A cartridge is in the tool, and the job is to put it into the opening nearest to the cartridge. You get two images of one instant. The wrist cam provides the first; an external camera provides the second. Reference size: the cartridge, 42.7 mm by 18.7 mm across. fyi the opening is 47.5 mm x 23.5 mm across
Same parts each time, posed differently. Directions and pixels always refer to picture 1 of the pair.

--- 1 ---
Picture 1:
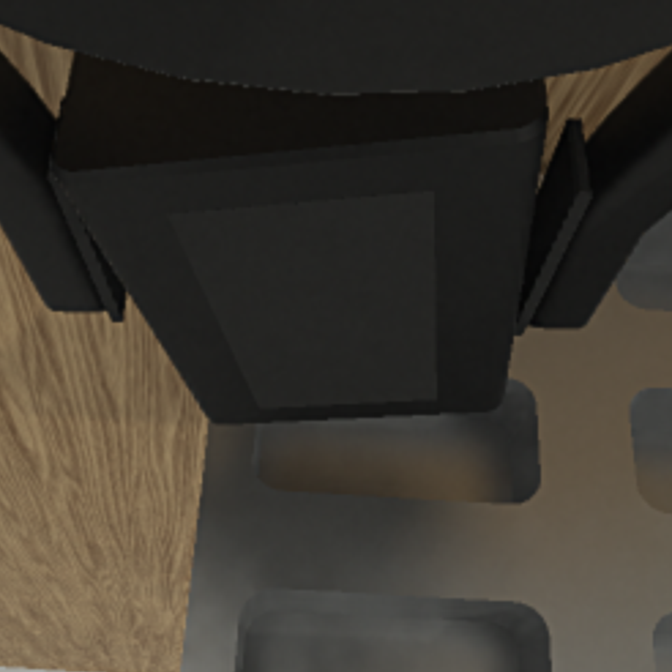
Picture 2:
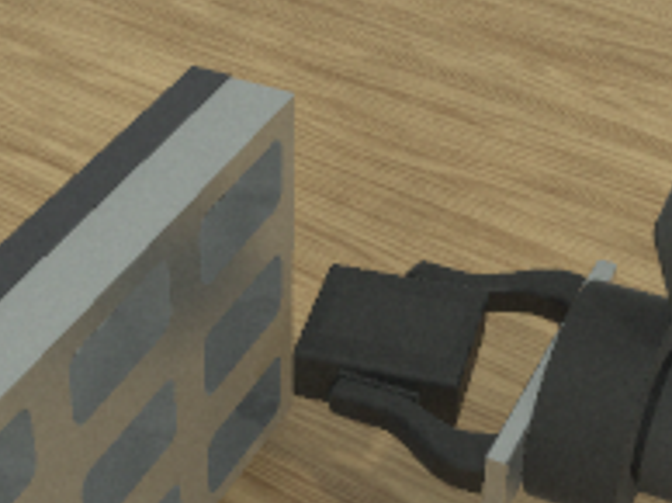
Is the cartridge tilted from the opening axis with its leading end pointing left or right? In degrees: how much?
right, 10.8°

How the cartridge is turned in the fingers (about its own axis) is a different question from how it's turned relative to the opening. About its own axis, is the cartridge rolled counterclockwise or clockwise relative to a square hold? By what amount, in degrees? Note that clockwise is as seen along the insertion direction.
clockwise, 0.1°

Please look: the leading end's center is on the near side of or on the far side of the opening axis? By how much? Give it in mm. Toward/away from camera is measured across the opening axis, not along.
far side, 0.2 mm

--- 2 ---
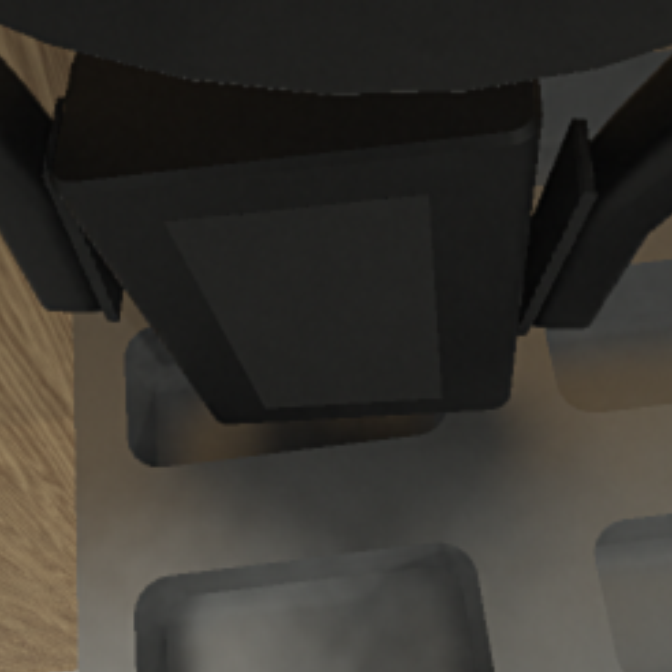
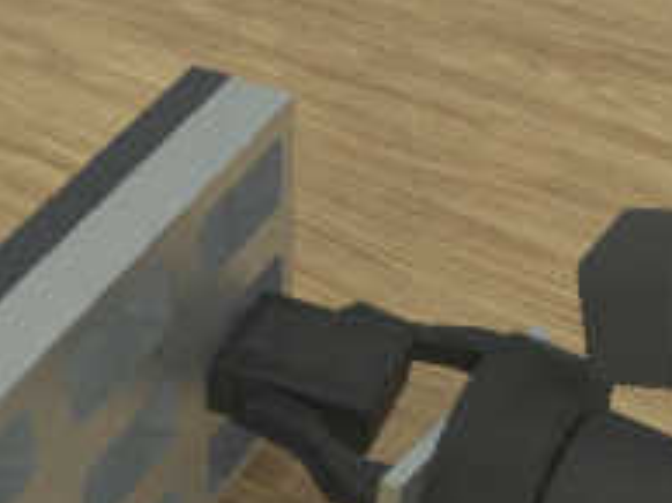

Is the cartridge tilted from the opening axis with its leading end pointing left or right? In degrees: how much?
right, 6.2°

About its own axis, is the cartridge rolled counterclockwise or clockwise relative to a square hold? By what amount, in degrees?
clockwise, 0.4°

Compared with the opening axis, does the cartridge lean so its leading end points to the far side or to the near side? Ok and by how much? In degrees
near side, 4.7°

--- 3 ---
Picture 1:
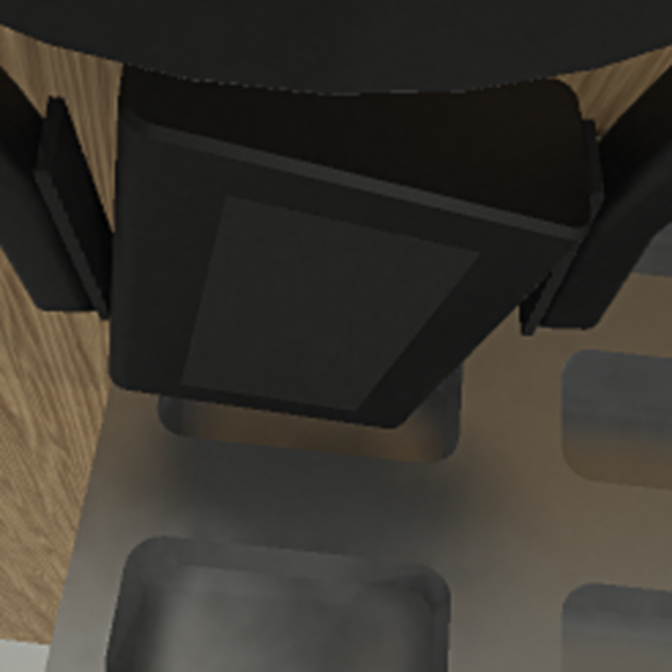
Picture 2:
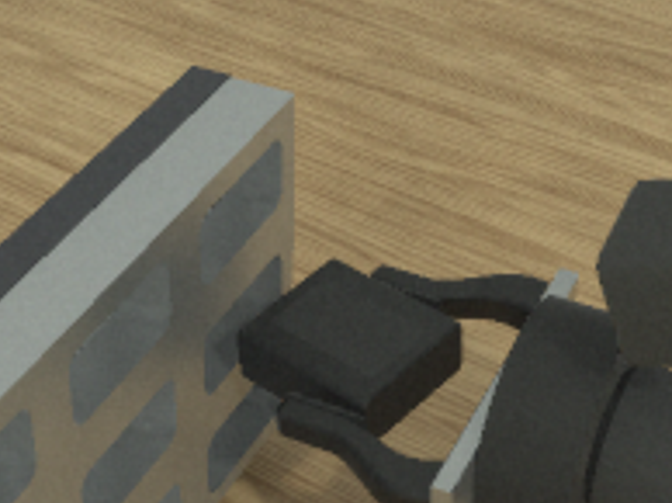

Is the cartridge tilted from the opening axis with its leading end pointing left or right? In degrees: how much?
left, 15.0°

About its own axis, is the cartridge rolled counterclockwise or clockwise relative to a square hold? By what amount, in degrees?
clockwise, 0.3°

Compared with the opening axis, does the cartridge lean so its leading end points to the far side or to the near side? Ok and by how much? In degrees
far side, 3.0°

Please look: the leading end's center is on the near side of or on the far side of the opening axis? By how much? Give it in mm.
near side, 1.0 mm

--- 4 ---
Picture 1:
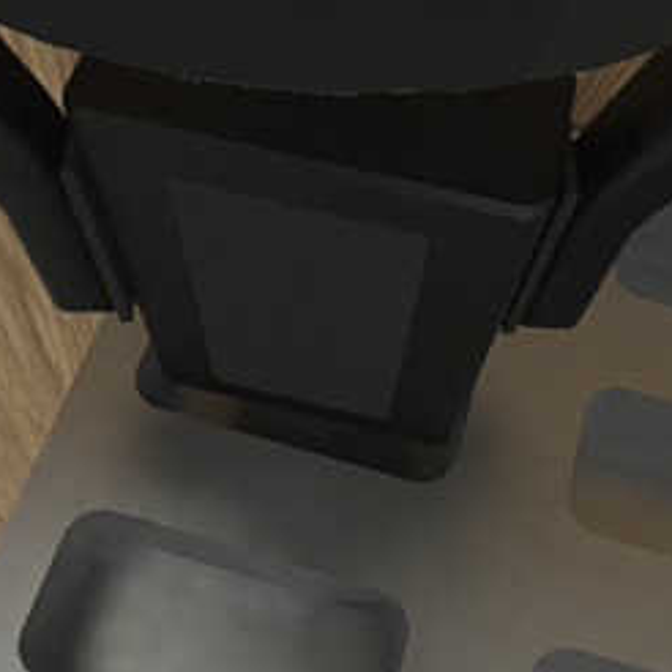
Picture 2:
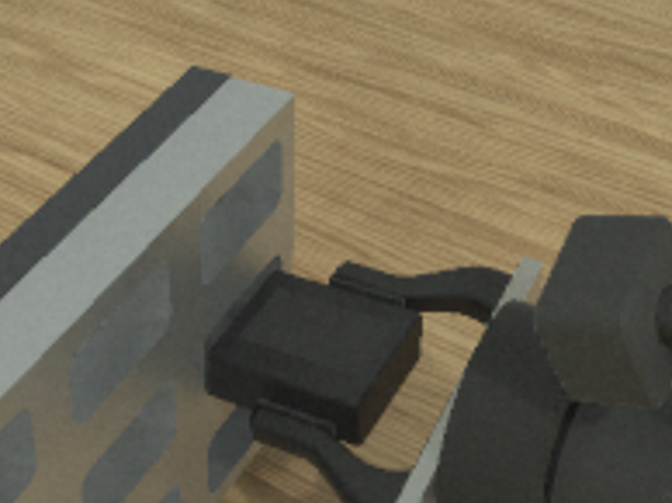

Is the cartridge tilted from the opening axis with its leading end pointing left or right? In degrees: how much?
0.0°

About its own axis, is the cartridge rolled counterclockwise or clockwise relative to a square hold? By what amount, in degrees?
clockwise, 13.1°

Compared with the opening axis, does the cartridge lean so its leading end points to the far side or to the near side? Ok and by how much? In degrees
0.0°

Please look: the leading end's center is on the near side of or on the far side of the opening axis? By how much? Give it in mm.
far side, 2.0 mm

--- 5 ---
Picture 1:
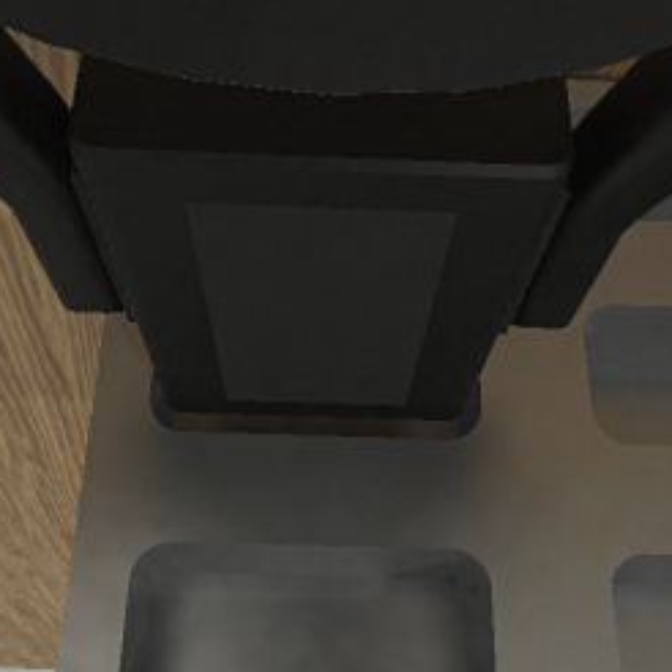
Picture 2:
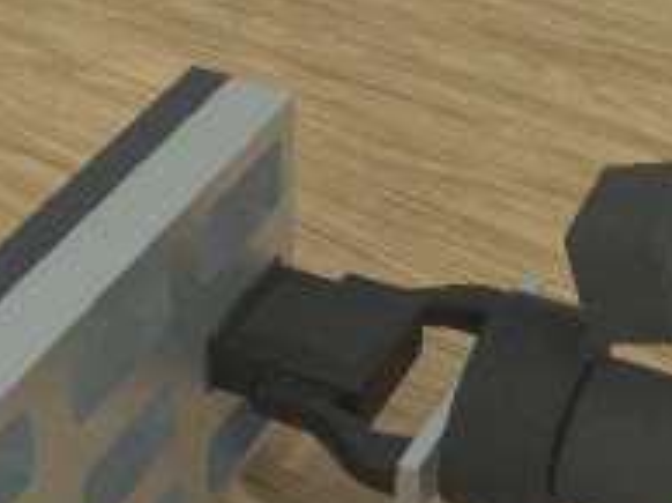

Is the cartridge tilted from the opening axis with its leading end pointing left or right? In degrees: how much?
0.0°

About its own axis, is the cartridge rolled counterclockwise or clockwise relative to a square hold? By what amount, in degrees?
0.0°

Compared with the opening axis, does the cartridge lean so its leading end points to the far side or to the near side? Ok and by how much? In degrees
0.0°

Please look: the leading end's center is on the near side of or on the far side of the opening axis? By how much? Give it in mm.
0.0 mm

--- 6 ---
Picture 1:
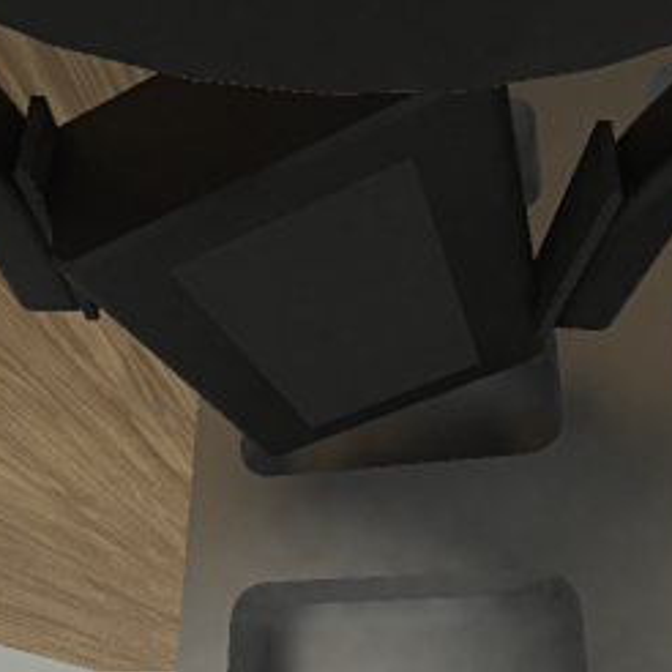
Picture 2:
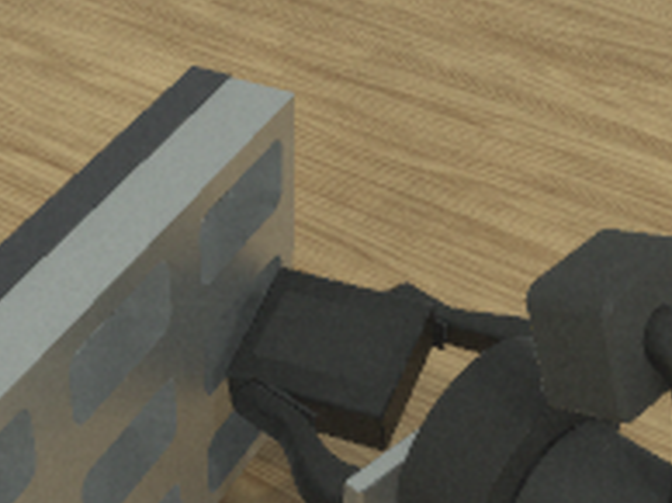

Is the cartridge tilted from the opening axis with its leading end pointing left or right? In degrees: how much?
right, 4.0°

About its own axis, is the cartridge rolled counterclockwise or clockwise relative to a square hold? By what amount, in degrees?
counterclockwise, 14.7°

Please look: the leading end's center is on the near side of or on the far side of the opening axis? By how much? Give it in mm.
far side, 3.4 mm
